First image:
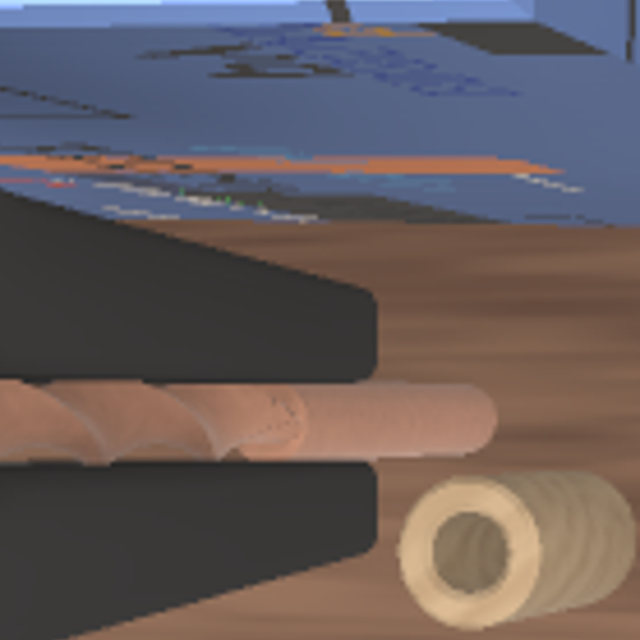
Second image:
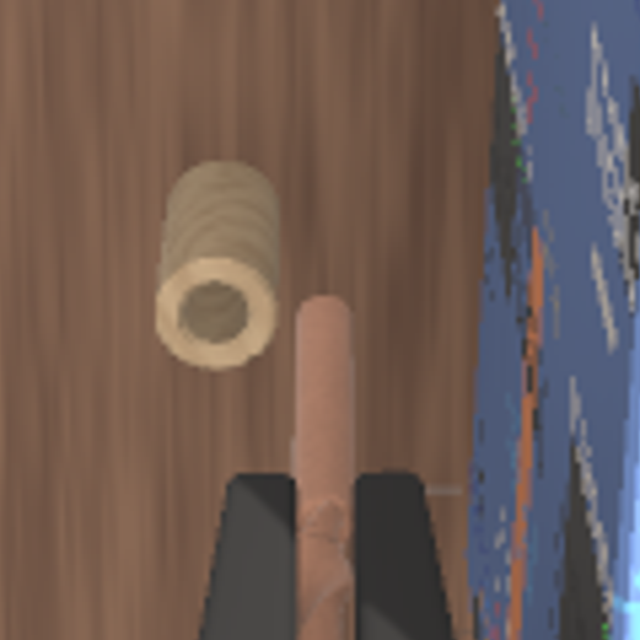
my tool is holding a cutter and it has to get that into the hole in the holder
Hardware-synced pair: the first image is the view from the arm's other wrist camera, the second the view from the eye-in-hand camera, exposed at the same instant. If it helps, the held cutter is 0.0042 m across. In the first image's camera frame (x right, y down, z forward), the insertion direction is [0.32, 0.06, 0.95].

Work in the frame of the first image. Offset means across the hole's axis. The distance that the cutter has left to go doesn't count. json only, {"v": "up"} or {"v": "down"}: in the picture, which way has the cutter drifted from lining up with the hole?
{"v": "up"}
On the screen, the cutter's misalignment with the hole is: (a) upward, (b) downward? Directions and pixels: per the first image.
(a) upward
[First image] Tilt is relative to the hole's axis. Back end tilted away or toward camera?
toward
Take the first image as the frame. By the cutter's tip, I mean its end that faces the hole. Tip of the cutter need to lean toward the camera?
Yes
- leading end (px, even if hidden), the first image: x=466, y=418
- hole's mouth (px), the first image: x=466, y=552
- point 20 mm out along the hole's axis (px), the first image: x=323, y=573
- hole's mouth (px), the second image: x=215, y=316
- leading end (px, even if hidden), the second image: x=324, y=317
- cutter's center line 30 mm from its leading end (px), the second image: x=325, y=538
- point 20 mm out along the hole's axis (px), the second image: x=206, y=447
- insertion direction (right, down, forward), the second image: [0.00, -0.28, 0.96]
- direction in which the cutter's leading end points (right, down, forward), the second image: [0.00, -0.32, 0.95]
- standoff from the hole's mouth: 0.2 mm
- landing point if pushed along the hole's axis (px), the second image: x=324, y=316
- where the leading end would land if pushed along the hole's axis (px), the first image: x=467, y=418
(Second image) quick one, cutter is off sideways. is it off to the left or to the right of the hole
to the right
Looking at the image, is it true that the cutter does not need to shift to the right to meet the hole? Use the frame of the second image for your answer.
Yes
